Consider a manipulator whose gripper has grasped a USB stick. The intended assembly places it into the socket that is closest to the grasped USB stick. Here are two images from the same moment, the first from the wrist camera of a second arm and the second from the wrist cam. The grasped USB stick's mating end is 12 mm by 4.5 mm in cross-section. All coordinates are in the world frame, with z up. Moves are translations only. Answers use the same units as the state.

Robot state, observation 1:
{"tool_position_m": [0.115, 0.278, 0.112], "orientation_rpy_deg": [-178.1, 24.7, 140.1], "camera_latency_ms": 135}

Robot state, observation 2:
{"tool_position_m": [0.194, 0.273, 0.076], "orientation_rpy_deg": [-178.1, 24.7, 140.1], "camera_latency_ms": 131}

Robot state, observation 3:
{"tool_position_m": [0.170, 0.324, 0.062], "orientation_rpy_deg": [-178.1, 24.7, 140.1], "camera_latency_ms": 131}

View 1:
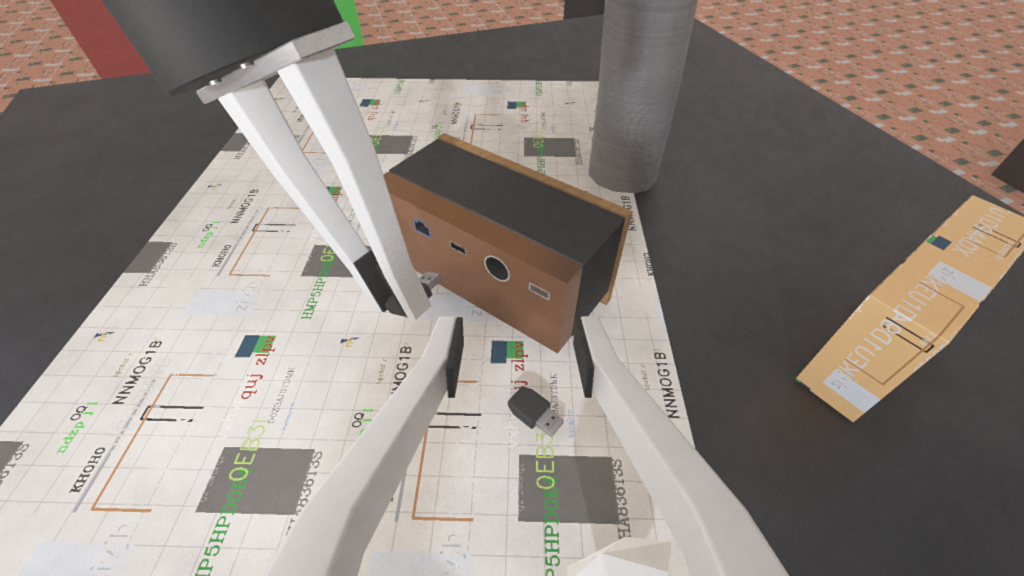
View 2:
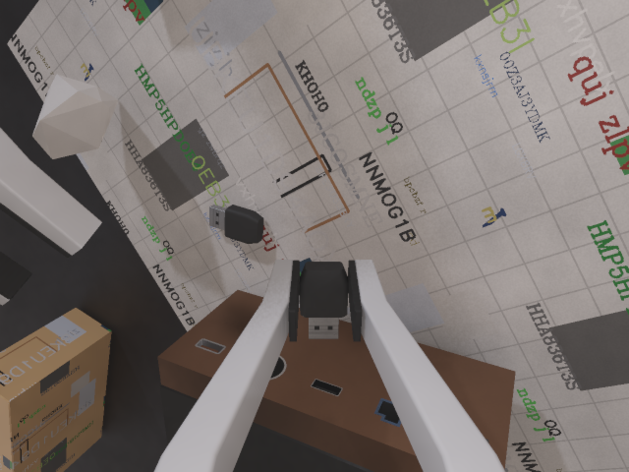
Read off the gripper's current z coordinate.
0.062

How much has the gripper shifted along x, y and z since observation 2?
[-0.024, 0.051, -0.014]
